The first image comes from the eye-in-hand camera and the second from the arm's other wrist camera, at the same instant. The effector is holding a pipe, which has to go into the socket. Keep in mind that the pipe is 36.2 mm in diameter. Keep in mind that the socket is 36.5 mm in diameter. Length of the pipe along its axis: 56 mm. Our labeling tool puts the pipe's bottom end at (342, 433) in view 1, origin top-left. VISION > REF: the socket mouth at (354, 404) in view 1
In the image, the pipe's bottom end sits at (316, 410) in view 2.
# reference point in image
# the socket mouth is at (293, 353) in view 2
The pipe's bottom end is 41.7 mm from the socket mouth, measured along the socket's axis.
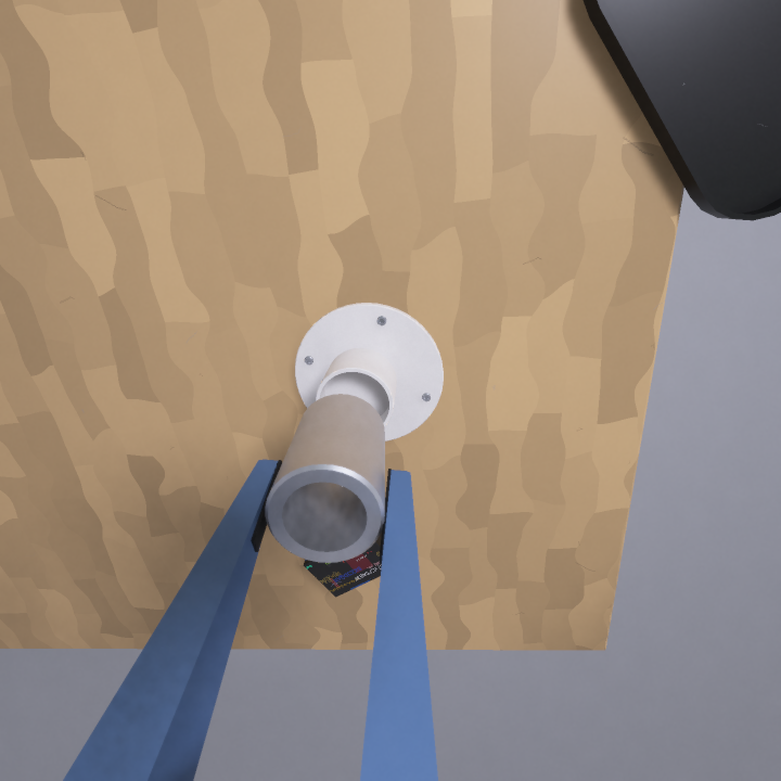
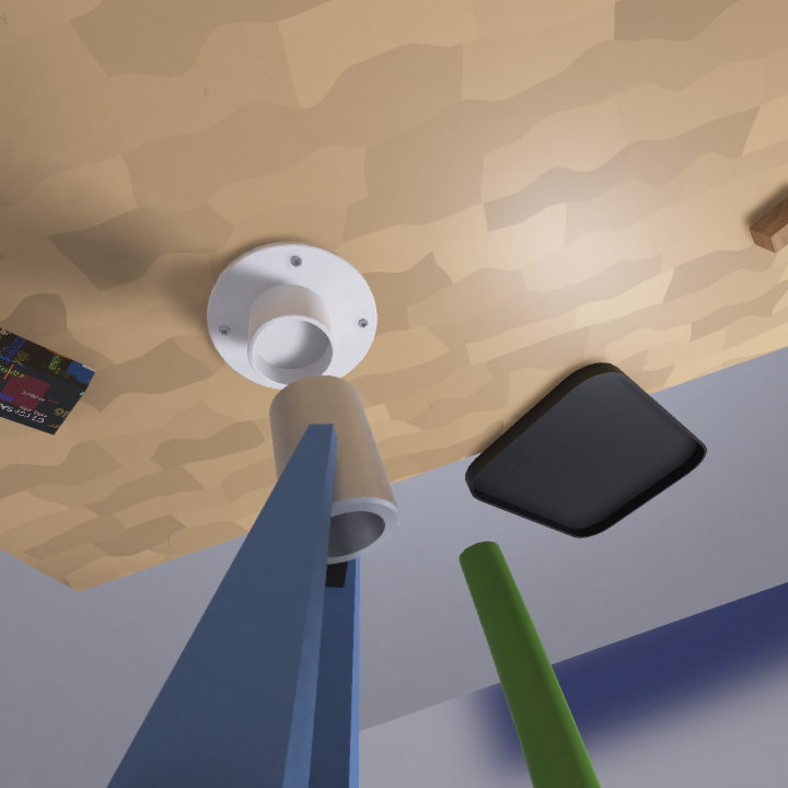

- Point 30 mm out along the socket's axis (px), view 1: (344, 433)
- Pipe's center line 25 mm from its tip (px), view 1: (335, 464)
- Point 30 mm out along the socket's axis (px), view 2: (296, 394)
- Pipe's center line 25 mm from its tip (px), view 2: (327, 458)
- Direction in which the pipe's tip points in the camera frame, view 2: [-0.28, -0.67, 0.69]
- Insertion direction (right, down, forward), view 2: [-0.22, -0.63, 0.75]
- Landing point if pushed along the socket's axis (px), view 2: (308, 351)
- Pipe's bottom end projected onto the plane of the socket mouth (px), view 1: (355, 392)

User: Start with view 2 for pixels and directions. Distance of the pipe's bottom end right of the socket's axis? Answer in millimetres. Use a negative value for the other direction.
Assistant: 7.1

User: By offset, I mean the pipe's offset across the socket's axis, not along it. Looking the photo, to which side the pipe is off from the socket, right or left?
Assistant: Right

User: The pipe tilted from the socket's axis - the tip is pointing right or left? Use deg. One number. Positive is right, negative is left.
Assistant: -4.0

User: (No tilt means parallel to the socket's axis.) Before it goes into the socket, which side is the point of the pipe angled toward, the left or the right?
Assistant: It's angled toward the left.

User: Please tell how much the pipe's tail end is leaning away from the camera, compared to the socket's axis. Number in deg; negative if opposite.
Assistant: 3.7

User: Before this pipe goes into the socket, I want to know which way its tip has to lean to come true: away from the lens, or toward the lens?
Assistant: Away from the lens
